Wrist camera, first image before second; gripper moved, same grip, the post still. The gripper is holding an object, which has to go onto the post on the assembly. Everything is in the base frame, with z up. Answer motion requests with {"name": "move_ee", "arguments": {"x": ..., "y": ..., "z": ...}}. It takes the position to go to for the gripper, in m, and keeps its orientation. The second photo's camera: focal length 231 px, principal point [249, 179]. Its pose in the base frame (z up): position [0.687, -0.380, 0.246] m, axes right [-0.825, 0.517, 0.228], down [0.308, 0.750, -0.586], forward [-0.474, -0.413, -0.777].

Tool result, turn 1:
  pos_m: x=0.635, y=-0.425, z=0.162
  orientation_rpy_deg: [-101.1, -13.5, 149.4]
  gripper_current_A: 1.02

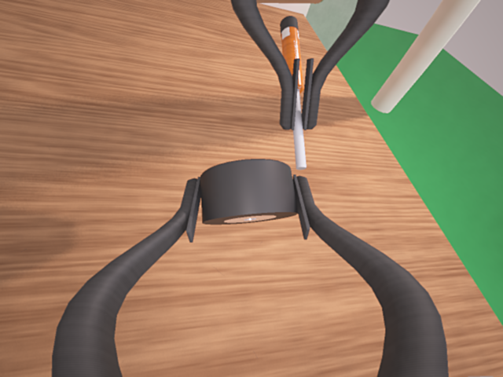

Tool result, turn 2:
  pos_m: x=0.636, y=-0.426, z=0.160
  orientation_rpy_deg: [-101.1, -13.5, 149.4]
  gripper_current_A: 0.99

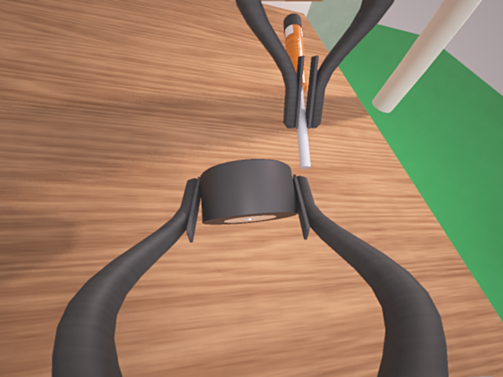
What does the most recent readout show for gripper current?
0.99 A
